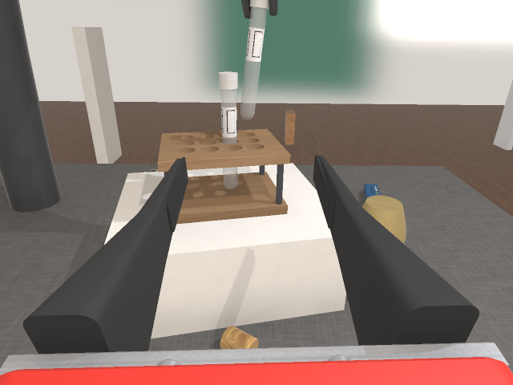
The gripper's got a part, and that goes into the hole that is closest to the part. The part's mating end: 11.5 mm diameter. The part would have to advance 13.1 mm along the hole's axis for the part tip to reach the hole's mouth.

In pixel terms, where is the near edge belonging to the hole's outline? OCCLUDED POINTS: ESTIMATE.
(247, 136)
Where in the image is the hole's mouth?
(247, 134)
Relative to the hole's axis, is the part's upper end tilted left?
no
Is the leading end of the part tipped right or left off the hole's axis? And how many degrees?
7° left
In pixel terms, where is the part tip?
(246, 119)
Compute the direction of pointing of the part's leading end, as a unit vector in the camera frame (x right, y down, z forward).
[-0.12, 0.89, 0.44]
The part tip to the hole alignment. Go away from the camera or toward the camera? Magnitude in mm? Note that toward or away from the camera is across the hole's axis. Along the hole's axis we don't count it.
Can't tell exactly from this view: somewhere between 1.0 mm toward and 12.0 mm away. I'd look again from closer, or from another side.
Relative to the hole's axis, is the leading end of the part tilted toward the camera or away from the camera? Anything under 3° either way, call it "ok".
ok
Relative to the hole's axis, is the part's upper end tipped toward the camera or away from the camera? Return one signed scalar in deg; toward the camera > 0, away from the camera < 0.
2
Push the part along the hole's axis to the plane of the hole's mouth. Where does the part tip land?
(246, 135)
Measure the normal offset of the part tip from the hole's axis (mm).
1.9
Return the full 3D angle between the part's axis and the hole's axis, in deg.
7
